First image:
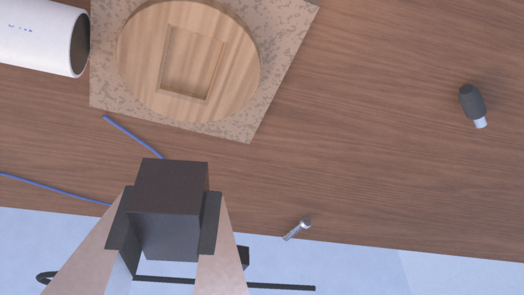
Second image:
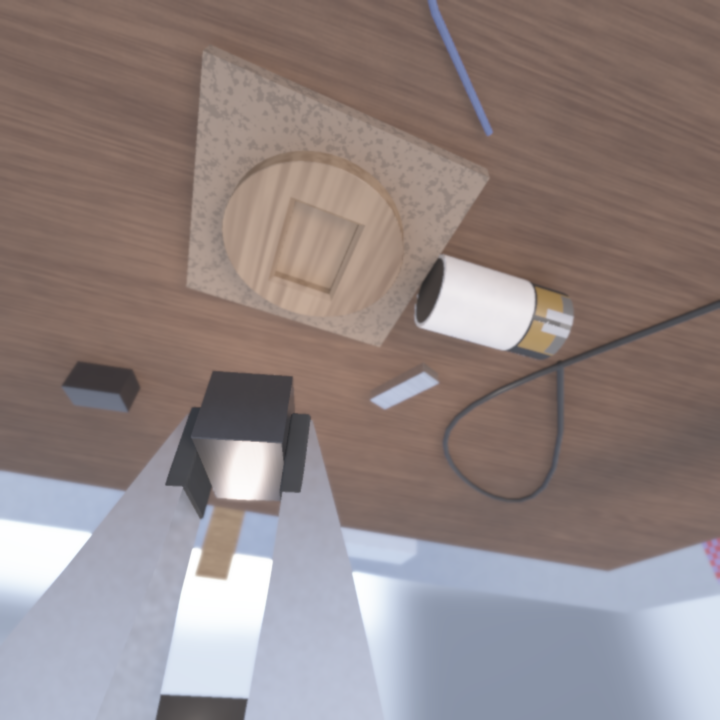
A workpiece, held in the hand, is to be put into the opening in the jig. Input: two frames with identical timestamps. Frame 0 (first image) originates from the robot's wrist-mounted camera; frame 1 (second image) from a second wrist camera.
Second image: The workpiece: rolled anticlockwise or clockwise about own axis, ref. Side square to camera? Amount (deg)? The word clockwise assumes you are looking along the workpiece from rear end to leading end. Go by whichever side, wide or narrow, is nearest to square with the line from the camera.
Anticlockwise, 12 deg
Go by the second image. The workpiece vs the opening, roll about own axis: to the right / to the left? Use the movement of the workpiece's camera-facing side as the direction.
Left
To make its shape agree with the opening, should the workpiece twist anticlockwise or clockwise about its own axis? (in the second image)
Clockwise
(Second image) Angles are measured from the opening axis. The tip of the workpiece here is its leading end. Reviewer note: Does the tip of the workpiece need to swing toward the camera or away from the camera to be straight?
The tip needs to swing 2° toward the camera.
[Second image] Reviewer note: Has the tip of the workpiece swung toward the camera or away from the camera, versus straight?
The tip has swung 2° away from the camera.
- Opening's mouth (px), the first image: (189, 69)
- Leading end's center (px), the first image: (180, 188)
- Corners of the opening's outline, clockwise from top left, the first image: (171, 28), (224, 44), (205, 102), (159, 90)
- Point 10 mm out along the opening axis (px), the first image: (187, 80)
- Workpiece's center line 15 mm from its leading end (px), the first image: (172, 225)
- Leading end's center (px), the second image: (259, 409)
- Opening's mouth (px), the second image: (313, 255)
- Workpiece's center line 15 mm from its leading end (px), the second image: (249, 454)
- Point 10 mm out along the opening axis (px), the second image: (309, 269)
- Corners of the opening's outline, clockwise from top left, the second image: (294, 203), (358, 227), (328, 297), (273, 279)
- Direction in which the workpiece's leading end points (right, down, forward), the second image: [0.02, -0.75, 0.66]
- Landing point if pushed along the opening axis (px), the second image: (300, 254)
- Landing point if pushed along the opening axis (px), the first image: (199, 69)
